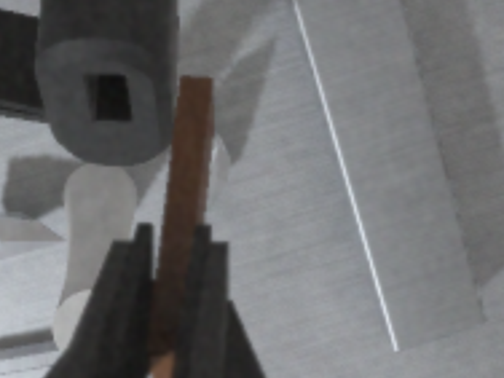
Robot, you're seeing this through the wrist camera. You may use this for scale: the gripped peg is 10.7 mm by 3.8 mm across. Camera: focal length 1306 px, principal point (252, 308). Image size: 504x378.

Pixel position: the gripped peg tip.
(198, 99)
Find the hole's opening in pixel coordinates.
(110, 100)
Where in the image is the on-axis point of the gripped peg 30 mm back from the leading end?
(171, 330)
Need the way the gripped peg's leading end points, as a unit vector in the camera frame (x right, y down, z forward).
[0.08, -0.91, 0.40]
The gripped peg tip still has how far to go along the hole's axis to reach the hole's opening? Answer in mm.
2.0 mm
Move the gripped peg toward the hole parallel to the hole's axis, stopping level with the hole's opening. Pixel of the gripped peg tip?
(198, 84)
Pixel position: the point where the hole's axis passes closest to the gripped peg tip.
(109, 115)
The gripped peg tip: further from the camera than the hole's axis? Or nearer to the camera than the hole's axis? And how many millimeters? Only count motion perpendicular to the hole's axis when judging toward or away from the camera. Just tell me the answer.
Nearer, 5.2 mm
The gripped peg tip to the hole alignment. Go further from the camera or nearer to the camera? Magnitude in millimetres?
Further, 5.2 mm
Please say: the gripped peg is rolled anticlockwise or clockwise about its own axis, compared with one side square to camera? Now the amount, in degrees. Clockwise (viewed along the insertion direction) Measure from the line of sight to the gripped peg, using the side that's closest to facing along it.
Anticlockwise, 5.9 deg
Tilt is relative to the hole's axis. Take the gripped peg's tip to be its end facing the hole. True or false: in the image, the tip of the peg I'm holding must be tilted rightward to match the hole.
False
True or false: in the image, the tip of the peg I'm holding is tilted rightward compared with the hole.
True
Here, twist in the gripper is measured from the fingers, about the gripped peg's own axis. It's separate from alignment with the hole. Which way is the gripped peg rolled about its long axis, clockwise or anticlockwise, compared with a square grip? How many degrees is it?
Clockwise, 0.1 deg
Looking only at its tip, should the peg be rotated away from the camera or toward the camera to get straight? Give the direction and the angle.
Toward the camera, 2.4°
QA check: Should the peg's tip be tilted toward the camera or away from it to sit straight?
The tip should be tilted 2.4° toward the camera.
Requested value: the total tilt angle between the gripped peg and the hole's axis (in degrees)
4.7 deg
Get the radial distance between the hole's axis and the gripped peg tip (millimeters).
11.8 mm
